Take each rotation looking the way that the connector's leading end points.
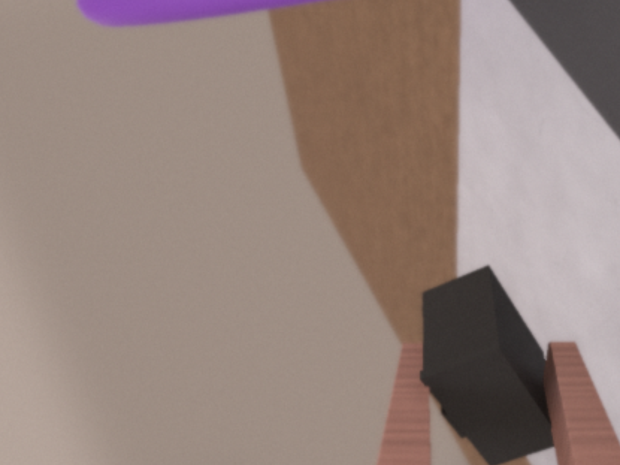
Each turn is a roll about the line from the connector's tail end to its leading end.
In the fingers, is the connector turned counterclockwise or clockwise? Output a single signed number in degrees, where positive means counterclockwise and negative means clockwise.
28
